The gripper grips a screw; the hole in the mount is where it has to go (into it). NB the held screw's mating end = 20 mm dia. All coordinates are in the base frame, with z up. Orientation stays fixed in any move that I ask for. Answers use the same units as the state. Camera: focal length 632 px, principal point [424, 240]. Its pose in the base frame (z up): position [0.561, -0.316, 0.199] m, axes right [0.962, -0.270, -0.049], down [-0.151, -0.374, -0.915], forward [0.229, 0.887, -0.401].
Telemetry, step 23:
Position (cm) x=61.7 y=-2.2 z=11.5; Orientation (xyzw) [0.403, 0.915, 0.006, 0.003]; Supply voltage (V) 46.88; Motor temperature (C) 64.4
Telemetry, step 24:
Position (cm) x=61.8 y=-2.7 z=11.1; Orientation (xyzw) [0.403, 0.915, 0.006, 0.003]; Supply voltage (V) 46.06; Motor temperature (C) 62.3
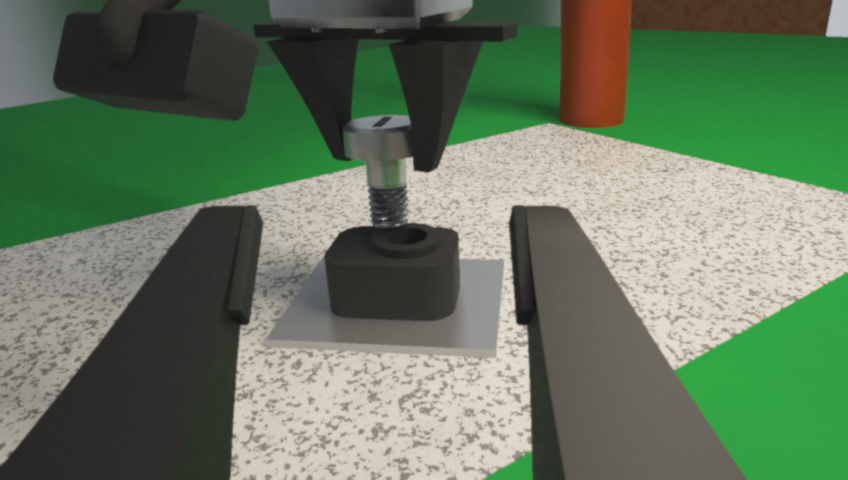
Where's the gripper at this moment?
x=61.8 y=-2.7 z=11.1

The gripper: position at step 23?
x=61.7 y=-2.2 z=11.5

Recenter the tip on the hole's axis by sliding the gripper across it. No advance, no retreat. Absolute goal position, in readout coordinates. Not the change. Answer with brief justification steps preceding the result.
Now at x=61.8 y=-2.7 z=11.1
Move by x=0.4 y=-1.5 z=0.0
x: 61.8 + 0.4 = 62.2
y: -2.7 - 1.5 = -4.2
z: 11.1 + 0.0 = 11.1
Answer: x=62.2 y=-4.2 z=11.1
